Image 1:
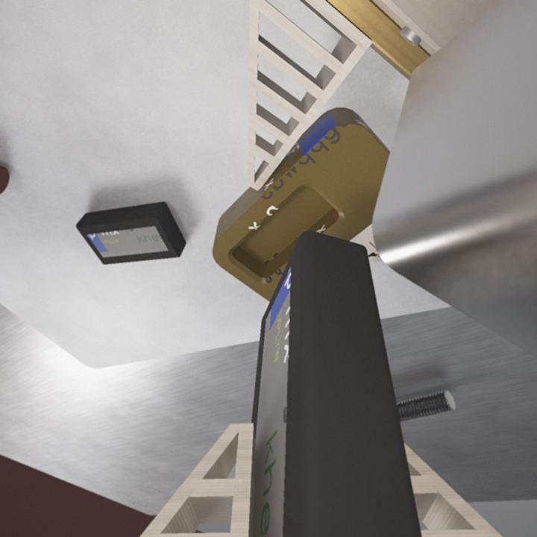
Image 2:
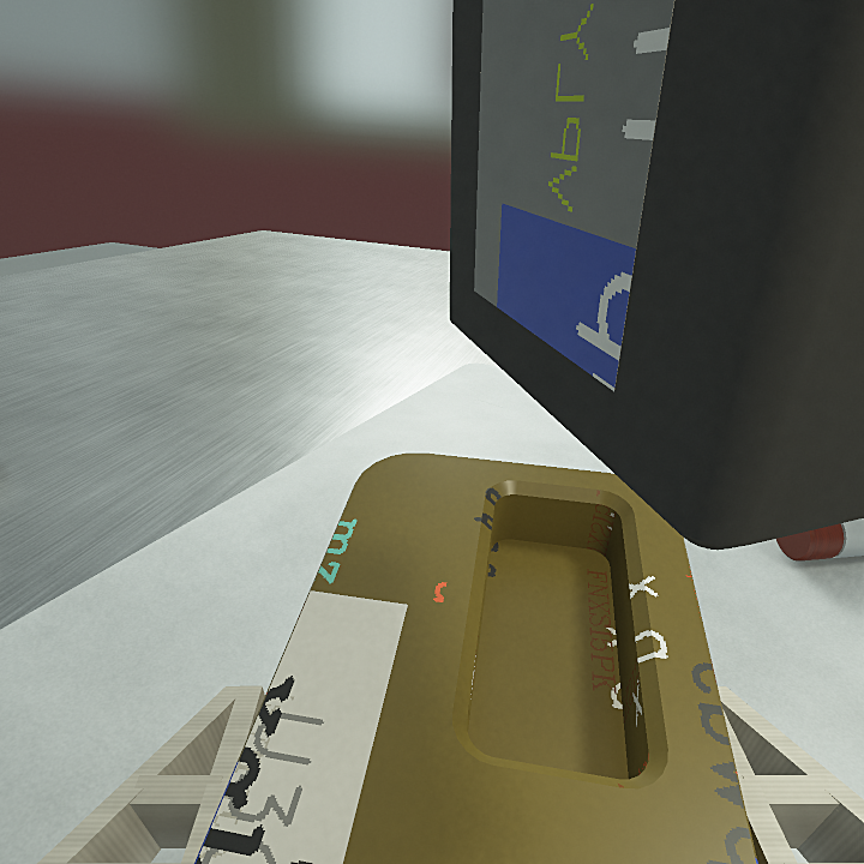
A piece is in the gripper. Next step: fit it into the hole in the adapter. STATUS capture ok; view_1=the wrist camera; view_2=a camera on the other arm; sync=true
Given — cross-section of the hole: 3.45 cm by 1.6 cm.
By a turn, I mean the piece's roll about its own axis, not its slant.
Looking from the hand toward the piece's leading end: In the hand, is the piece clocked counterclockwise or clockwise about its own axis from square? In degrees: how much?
18 degrees clockwise
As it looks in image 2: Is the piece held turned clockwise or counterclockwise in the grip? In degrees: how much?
18 degrees clockwise
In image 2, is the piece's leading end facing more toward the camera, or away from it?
Away
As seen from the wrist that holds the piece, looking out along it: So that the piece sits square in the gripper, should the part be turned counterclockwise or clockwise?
Counterclockwise
